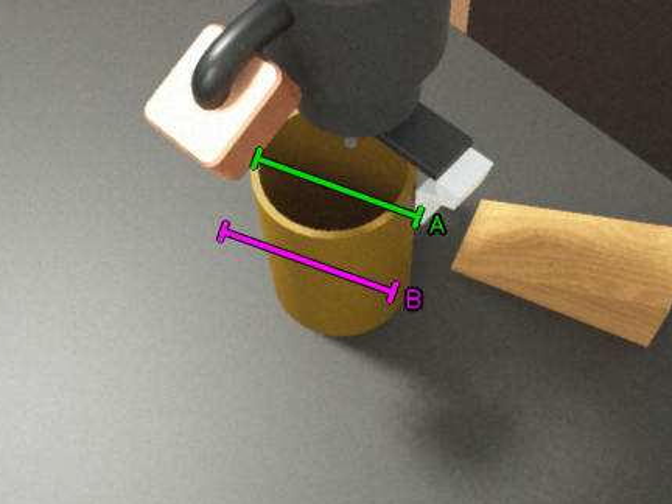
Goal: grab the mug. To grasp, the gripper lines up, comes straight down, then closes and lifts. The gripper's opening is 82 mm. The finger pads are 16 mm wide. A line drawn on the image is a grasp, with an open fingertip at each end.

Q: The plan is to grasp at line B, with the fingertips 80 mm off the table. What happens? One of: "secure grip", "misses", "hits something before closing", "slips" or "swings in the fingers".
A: slips
